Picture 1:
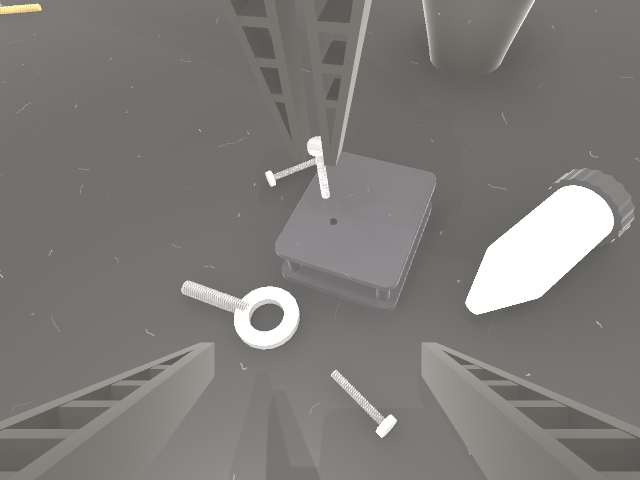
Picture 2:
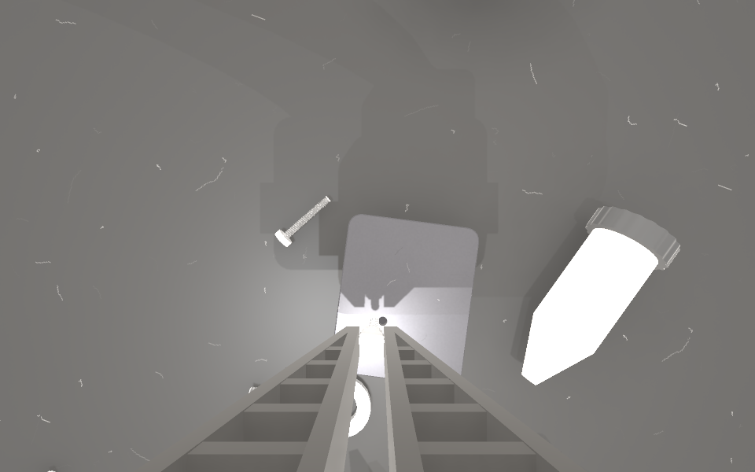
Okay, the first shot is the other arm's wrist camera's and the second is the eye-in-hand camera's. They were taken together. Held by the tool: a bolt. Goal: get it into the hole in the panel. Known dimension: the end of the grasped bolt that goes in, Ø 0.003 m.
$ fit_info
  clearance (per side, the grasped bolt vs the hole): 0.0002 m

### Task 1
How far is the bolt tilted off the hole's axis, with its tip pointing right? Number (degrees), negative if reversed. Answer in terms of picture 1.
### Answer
1
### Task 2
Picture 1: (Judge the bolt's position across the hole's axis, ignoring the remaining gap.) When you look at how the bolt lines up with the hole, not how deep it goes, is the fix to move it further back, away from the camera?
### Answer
No
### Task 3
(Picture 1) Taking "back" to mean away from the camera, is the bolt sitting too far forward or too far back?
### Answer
too far back
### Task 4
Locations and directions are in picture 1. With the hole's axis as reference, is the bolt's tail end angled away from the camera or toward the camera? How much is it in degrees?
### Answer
Away, 1 degree
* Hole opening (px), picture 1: (333, 221)
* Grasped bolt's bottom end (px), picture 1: (325, 196)
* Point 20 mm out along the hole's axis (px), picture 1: (329, 185)
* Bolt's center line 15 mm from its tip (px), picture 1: (321, 166)
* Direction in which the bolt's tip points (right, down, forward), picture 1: [0.11, 0.59, 0.80]
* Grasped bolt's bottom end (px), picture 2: (374, 320)
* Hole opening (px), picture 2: (382, 321)
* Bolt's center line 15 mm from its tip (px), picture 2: (372, 331)
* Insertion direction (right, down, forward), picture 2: [0.00, 0.00, 1.00]
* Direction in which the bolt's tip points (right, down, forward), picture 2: [0.03, 0.00, 1.00]
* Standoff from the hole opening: 11.2 mm
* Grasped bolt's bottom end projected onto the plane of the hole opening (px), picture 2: (374, 314)
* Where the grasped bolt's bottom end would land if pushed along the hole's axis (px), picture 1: (328, 215)
